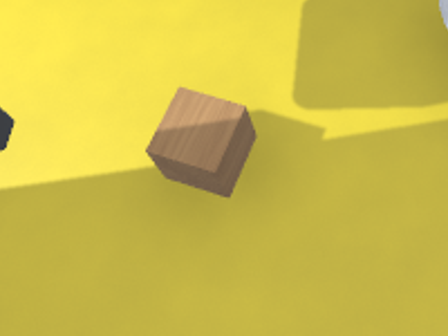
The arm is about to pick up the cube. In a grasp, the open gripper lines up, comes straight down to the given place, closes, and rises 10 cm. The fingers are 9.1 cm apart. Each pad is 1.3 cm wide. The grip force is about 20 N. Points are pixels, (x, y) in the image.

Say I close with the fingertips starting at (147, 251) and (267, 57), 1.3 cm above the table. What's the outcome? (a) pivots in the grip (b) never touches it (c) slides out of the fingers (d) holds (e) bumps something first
d
